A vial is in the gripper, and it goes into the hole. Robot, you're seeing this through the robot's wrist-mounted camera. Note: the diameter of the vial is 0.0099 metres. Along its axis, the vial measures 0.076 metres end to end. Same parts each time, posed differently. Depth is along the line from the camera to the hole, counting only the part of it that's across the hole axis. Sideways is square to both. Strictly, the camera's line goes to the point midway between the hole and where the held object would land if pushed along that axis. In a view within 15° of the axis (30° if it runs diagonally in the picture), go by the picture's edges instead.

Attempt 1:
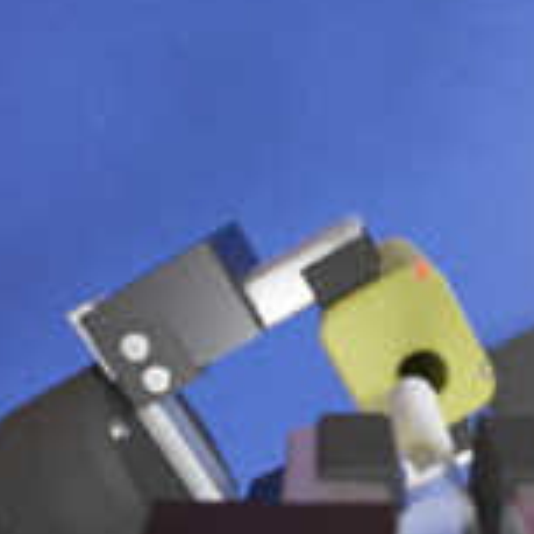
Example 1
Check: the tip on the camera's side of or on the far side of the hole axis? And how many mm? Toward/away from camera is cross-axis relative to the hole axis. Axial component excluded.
Far side, 1.4 mm
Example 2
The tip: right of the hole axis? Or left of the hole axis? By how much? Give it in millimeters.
Left, 3.9 mm
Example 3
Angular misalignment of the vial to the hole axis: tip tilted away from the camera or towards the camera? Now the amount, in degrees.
Away, 6°
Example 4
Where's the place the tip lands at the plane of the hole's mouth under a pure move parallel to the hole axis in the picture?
[406, 390]
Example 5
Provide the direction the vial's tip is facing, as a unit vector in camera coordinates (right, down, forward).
[0.02, -0.28, 0.96]
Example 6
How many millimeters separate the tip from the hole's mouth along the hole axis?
Can't tell exactly at this size: roughly 0 to 13 mm. A closer look would help.

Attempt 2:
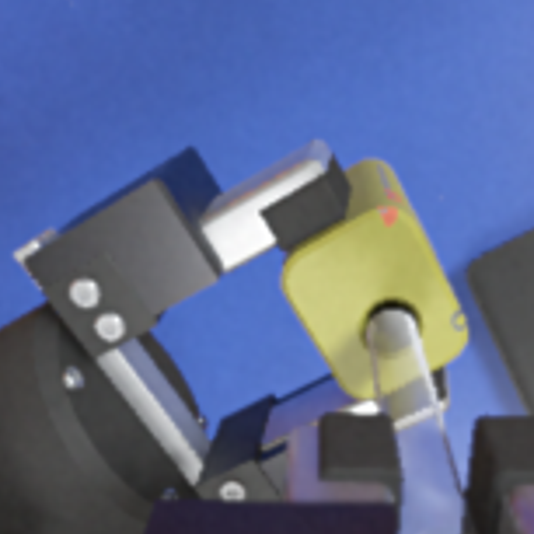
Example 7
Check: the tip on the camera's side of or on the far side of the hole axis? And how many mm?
0.0 mm
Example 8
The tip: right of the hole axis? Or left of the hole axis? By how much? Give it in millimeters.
0.0 mm
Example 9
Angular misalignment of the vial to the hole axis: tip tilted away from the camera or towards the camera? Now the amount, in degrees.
0°
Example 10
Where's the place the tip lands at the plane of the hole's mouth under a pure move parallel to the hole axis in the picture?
[390, 328]
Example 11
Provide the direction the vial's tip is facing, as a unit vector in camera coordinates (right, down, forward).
[-0.04, -0.49, 0.87]
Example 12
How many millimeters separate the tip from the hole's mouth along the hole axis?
2.3 mm

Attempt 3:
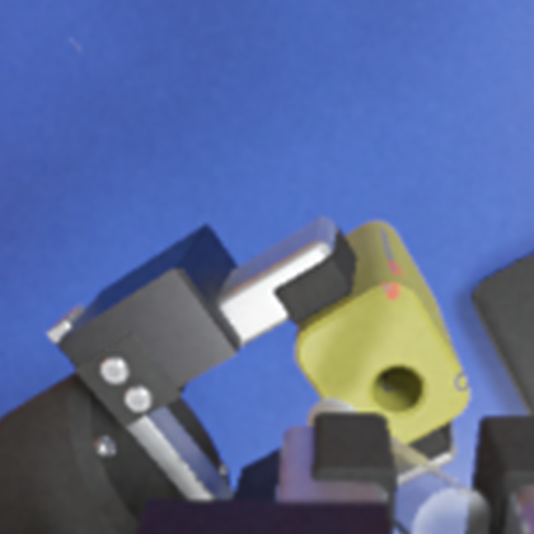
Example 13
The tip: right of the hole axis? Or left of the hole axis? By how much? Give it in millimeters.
Left, 14.7 mm
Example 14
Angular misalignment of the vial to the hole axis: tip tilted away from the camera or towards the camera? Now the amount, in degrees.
Away, 16°
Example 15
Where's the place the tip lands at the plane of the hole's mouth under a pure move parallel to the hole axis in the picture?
[329, 398]
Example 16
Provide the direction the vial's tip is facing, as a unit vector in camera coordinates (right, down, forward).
[-0.22, -0.21, 0.95]
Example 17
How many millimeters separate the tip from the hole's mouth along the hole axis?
11.2 mm

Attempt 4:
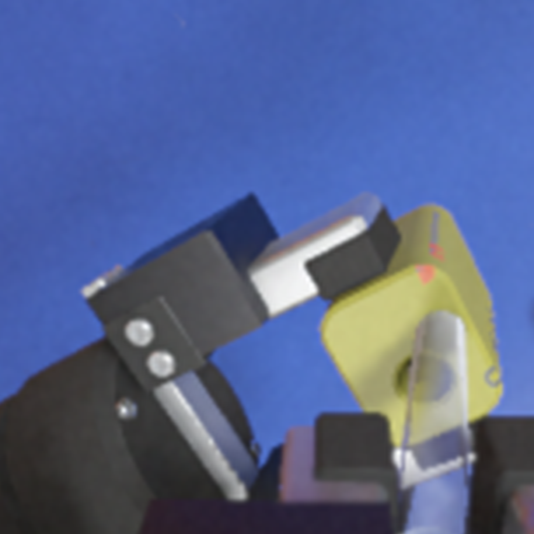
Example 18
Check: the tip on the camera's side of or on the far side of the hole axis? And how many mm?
Camera's side, 10.4 mm
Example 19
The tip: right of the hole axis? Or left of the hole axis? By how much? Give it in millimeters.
Right, 2.5 mm
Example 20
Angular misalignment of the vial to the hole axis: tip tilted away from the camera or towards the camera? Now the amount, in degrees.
0°
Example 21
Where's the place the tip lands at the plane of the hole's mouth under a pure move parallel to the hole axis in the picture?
[440, 333]
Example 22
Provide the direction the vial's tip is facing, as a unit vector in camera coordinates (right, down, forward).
[0.10, -0.49, 0.87]
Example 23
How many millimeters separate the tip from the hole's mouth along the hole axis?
0.1 mm

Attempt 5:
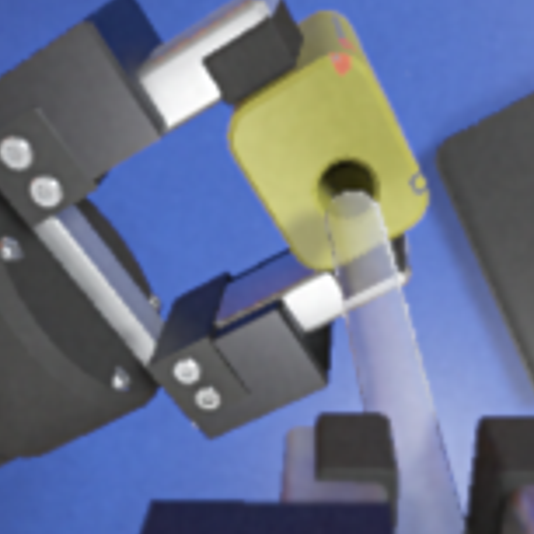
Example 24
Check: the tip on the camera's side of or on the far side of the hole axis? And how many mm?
Far side, 0.1 mm
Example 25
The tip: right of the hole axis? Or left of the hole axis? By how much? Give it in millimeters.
Right, 0.3 mm
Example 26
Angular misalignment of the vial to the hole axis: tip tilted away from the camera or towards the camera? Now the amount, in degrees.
Towards, 17°
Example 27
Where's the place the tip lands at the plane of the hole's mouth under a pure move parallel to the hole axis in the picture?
[347, 192]
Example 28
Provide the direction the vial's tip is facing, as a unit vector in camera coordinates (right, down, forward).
[-0.15, -0.79, 0.60]
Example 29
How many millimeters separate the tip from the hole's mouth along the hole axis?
11.9 mm

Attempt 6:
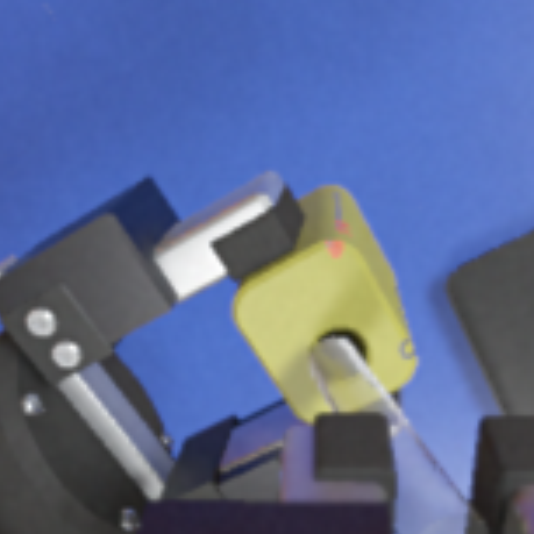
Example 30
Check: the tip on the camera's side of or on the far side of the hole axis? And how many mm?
Camera's side, 1.3 mm
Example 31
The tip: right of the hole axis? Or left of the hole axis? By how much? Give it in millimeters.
Left, 1.7 mm
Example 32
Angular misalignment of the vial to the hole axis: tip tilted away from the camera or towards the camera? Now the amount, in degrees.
Away, 5°
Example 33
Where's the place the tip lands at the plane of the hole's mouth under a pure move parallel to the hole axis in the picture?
[331, 351]
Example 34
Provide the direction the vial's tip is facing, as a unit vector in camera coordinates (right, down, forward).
[-0.21, -0.40, 0.89]
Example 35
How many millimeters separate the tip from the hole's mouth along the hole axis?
4.9 mm

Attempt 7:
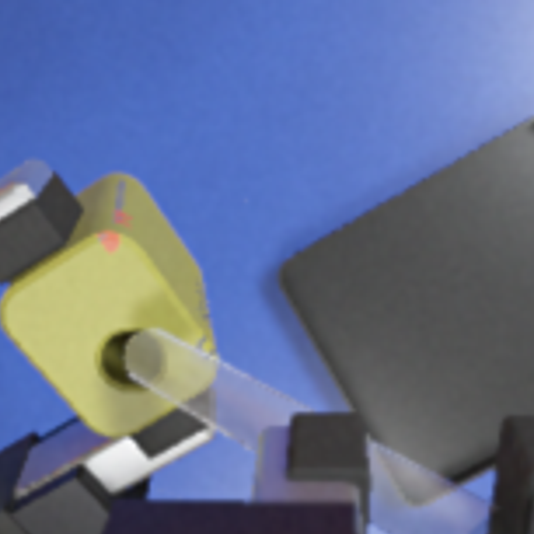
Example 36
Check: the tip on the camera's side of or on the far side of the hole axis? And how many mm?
Camera's side, 4.2 mm
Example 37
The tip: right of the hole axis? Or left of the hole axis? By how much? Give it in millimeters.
Right, 2.7 mm
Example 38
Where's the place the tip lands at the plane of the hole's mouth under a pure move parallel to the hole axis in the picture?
[147, 340]
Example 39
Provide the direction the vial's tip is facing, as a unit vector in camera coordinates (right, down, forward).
[-0.70, -0.38, 0.61]
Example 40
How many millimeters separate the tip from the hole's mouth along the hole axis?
6.7 mm
